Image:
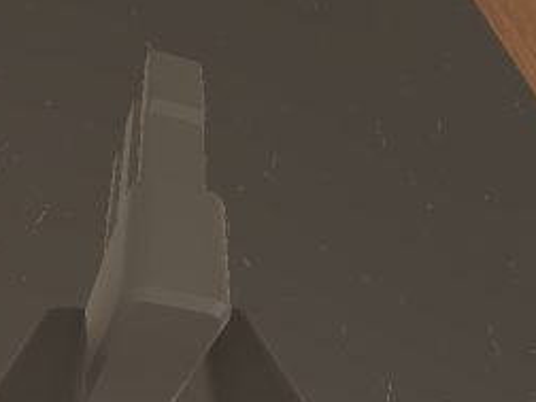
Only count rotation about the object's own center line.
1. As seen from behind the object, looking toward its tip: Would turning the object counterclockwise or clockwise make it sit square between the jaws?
counterclockwise

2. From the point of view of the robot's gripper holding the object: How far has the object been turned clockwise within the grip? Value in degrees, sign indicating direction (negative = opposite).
15

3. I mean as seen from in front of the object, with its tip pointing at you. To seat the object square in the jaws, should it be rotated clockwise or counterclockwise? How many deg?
15 degrees clockwise

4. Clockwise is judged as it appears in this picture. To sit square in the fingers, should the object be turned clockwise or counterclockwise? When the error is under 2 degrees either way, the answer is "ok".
counterclockwise
